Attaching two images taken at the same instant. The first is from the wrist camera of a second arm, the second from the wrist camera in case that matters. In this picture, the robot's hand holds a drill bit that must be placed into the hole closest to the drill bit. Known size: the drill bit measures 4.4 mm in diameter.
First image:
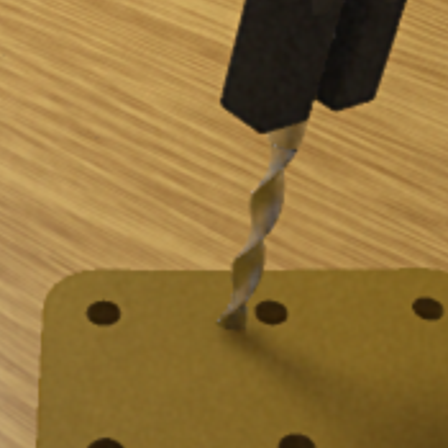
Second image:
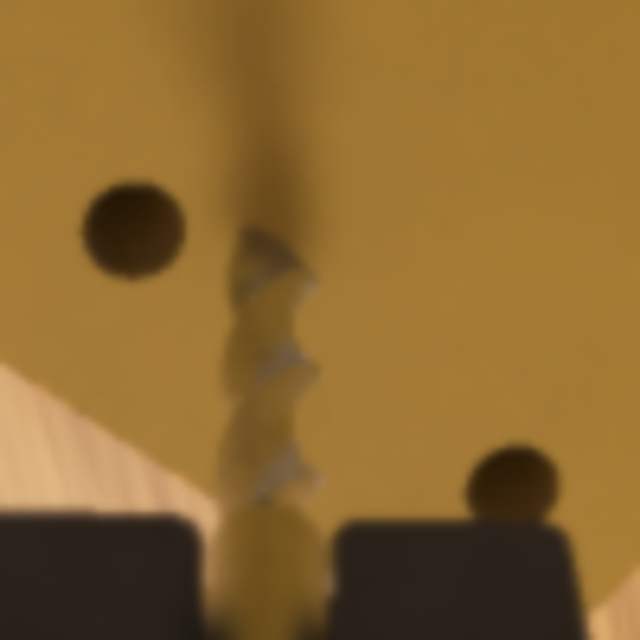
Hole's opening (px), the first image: [271, 312]
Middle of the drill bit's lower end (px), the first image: [230, 325]
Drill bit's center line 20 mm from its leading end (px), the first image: [264, 210]
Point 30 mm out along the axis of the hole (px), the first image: [301, 142]
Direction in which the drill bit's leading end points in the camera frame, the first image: [-0.24, 0.83, 0.49]
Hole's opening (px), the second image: [134, 230]
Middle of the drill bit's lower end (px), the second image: [274, 260]
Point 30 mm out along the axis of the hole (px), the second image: [209, 522]
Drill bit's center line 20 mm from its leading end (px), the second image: [269, 435]
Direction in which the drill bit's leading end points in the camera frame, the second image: [0.01, -0.46, 0.89]
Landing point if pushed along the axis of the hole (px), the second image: [272, 257]
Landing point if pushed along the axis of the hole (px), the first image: [230, 327]
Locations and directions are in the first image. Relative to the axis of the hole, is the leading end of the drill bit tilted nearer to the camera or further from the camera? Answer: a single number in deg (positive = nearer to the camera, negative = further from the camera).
6
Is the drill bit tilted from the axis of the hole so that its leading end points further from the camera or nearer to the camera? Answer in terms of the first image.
Nearer
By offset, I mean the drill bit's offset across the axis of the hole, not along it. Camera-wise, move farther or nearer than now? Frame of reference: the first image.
Farther
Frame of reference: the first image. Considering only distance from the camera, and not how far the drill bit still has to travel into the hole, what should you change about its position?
Move it farther from the camera
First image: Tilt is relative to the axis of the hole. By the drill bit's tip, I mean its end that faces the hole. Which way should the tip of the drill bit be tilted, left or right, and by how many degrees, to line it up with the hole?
Right, 6 degrees
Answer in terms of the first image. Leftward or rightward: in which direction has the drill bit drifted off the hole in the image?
Leftward
